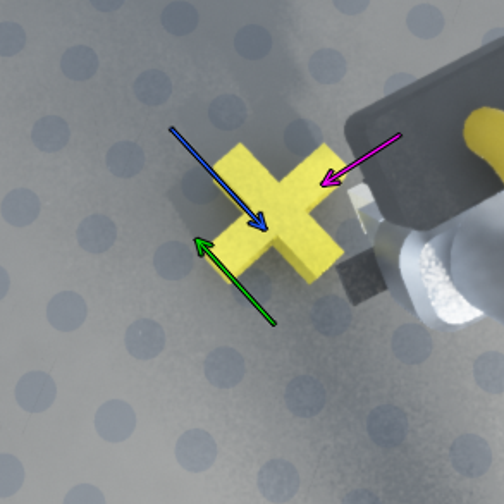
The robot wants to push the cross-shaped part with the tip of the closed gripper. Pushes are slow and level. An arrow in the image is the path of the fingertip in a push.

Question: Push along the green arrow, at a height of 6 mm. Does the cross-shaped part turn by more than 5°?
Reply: Yes.
